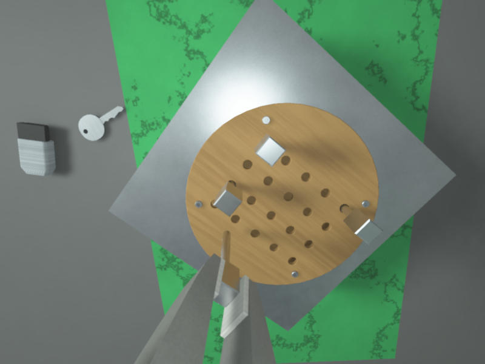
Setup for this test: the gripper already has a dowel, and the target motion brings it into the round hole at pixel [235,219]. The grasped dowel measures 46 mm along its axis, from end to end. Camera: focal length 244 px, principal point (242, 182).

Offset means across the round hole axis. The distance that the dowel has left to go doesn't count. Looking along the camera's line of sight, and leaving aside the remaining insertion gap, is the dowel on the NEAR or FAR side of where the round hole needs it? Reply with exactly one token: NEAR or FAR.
FAR
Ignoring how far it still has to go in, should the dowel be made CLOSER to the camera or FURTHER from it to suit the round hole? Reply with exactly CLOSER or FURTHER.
CLOSER
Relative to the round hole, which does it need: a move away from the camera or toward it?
toward
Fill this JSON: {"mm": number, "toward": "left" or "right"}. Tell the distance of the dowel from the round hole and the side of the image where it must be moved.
{"mm": 4.1, "toward": "right"}
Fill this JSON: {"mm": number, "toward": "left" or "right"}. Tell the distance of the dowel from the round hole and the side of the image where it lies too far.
{"mm": 4.1, "toward": "left"}
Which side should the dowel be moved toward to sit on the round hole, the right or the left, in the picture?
right
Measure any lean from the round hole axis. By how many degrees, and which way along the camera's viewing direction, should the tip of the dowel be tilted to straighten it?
2° away from the camera
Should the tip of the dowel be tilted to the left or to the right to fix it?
The tip should be tilted to the right.
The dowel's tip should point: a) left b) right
b
